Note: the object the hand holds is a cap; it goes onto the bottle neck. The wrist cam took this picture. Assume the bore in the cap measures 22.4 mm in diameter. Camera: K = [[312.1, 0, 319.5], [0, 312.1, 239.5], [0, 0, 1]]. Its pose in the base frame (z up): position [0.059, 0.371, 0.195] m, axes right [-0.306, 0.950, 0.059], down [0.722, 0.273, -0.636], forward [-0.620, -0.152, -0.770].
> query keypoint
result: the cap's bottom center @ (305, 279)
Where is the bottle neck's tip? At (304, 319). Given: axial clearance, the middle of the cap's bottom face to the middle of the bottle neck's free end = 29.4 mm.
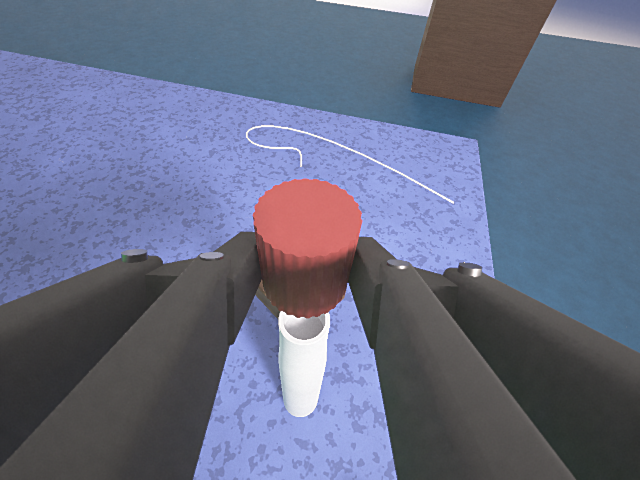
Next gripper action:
It's lined up and straight, so push it straight on.
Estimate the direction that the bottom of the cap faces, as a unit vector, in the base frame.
[0.00, 0.00, -1.00]
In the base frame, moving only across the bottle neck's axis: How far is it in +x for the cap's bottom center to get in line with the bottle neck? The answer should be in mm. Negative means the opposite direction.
0.0
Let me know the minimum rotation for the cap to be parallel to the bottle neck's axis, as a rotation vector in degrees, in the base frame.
[0, 0, 0]
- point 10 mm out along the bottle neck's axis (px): (305, 307)
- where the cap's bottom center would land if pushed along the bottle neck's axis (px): (303, 318)
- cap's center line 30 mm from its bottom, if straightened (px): (308, 216)
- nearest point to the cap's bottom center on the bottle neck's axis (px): (306, 279)
